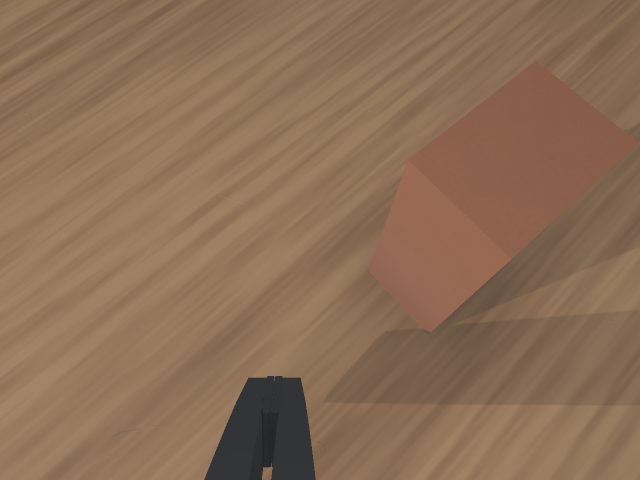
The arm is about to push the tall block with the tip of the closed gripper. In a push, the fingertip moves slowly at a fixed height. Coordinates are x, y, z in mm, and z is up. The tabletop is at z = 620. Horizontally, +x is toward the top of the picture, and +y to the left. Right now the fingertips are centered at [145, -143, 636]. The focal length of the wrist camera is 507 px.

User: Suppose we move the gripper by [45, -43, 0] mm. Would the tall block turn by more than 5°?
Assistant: Yes

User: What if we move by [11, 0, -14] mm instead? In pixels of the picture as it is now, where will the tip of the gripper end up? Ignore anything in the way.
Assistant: [278, 369]

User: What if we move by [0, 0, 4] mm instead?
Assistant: [274, 400]

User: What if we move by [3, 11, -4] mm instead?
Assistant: [242, 393]
